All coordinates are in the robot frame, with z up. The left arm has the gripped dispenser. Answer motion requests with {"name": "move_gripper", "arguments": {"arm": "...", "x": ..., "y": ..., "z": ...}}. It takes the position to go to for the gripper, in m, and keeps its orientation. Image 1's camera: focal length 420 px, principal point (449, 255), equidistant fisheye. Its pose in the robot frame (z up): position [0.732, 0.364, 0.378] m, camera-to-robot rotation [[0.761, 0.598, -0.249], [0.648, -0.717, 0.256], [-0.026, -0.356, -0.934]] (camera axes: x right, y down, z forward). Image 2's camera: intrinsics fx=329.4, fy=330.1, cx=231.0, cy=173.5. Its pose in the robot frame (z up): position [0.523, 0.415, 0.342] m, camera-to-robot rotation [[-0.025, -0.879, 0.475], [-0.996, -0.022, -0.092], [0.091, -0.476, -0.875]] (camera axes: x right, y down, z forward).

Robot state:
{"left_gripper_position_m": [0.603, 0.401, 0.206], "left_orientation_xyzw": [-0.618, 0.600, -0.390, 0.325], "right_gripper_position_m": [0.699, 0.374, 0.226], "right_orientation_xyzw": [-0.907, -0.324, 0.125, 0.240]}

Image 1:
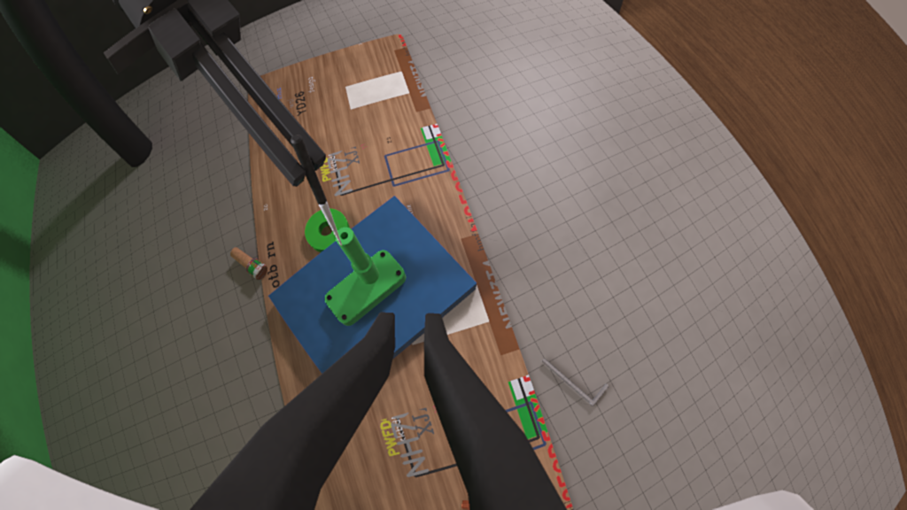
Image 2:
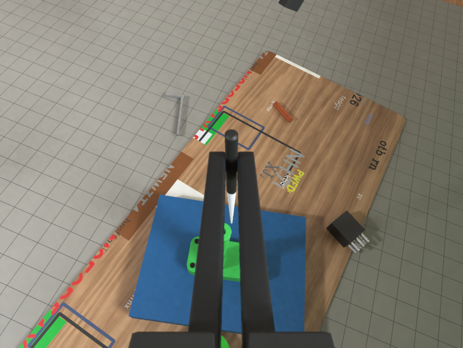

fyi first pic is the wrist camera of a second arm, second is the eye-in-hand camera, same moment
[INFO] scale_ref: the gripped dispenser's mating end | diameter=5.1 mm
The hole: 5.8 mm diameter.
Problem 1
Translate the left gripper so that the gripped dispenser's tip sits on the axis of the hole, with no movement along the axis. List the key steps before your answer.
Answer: Now at [0.603, 0.401, 0.206]
Move by [-0.005, 0.007, 0.000]
x: 0.603 - 0.005 = 0.598
y: 0.401 + 0.007 = 0.408
z: 0.206 + 0.000 = 0.206
=> {"name": "move_gripper", "arguments": {"arm": "left", "x": 0.598, "y": 0.408, "z": 0.206}}
